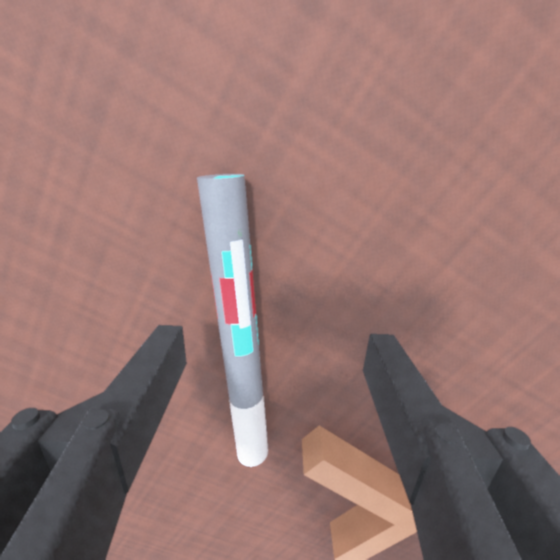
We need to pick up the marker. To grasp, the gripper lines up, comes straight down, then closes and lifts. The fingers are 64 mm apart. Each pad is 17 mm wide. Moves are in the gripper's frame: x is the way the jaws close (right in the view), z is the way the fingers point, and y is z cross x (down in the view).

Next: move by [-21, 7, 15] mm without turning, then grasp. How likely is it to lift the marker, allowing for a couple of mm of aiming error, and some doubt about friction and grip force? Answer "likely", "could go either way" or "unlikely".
unlikely

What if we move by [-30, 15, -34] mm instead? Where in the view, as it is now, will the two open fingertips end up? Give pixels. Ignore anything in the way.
[38, 463] and [276, 473]

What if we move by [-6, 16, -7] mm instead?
[165, 394] and [346, 402]

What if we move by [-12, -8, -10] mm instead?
[134, 341] and [340, 349]
